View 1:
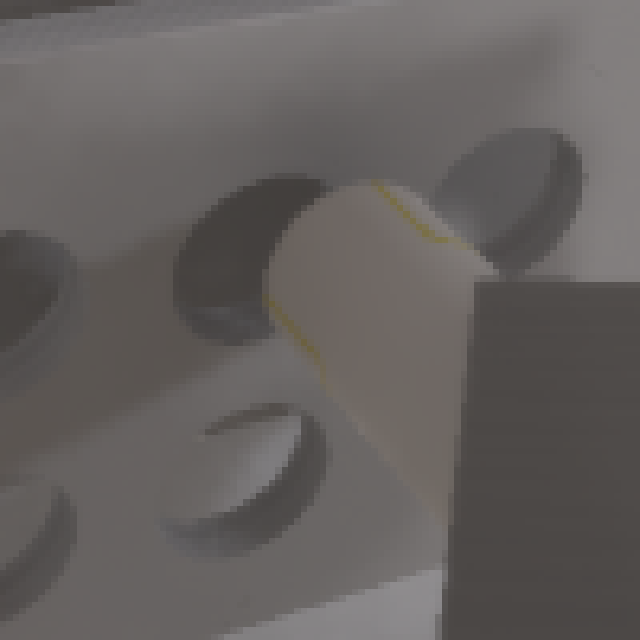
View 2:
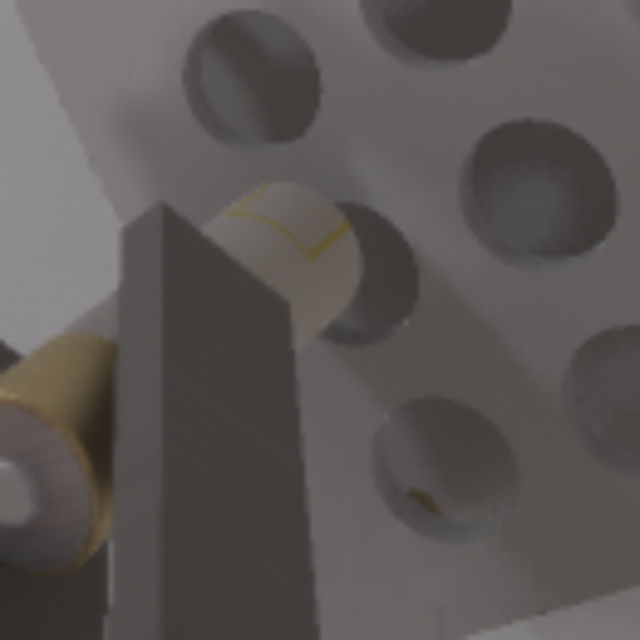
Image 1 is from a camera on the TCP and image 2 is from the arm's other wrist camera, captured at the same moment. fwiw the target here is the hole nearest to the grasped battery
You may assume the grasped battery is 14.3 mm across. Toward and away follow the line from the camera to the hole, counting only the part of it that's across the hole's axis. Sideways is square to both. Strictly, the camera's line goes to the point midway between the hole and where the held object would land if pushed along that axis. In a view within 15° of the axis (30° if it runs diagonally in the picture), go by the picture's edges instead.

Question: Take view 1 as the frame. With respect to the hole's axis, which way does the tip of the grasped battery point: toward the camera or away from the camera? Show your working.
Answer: Tip at (351, 266)
10 mm back along its center line: (412, 331)
If it were straight, that would be at (413, 343)
The difference has a component of 9.8 px toward the camera
At about 9.67 px/mm, that's 9.8 / 9.67 = 1.0 mm
Its tail end leans asin(1.0 / 10) = 6° that way, so its tip points away from the camera
Answer: Away
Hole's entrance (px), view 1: (264, 261)
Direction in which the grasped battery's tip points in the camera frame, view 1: [-0.51, -0.31, 0.80]
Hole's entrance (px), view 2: (345, 273)
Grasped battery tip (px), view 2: (294, 251)
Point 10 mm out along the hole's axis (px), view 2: (314, 305)
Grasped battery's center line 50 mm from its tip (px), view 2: (15, 487)
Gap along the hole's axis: 5.0 mm
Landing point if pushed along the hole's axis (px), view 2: (310, 236)
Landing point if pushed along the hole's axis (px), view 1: (322, 231)
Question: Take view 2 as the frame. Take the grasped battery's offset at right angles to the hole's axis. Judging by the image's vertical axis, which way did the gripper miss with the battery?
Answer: Up
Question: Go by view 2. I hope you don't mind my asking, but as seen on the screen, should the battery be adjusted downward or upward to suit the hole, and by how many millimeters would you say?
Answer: Downward, 3.3 mm
